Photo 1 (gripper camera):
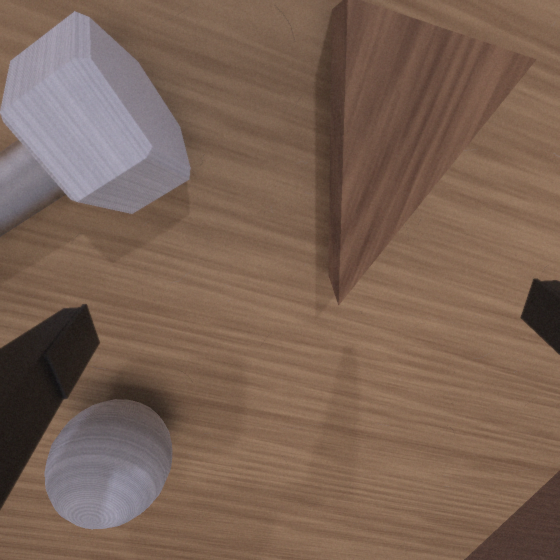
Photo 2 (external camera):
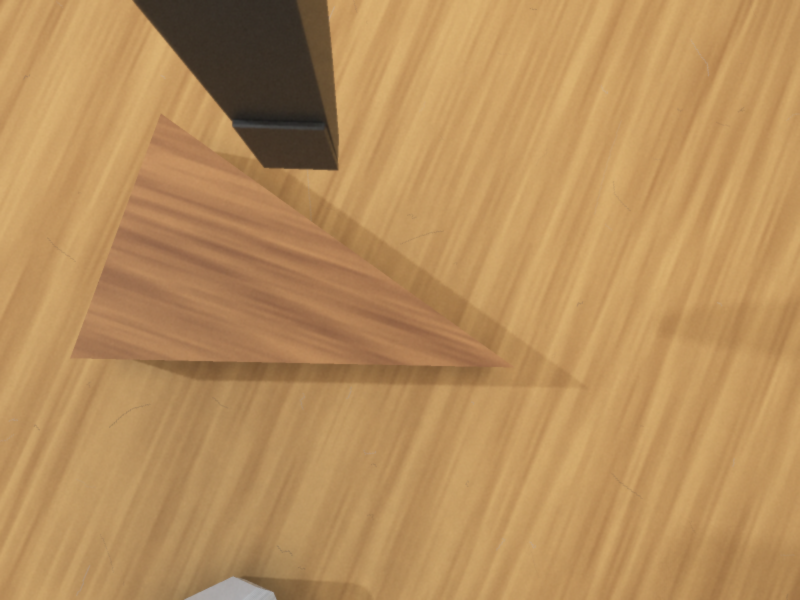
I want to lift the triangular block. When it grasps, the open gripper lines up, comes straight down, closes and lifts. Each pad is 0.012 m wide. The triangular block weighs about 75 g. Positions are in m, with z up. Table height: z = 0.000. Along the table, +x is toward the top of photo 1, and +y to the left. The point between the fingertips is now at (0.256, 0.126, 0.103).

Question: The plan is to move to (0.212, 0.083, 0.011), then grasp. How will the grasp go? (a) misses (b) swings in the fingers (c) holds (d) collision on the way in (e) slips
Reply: c

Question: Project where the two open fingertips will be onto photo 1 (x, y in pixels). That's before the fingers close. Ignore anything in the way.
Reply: (267, 285) and (470, 273)

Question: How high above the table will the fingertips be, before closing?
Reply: 0.011 m

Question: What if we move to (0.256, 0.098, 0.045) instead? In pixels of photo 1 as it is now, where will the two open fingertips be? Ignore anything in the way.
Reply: (225, 231) and (501, 217)

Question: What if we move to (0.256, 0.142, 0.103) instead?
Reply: (26, 325) and (463, 300)

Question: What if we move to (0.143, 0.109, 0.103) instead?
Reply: (208, 557) and (477, 537)

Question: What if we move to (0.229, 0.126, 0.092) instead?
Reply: (130, 373) and (474, 352)
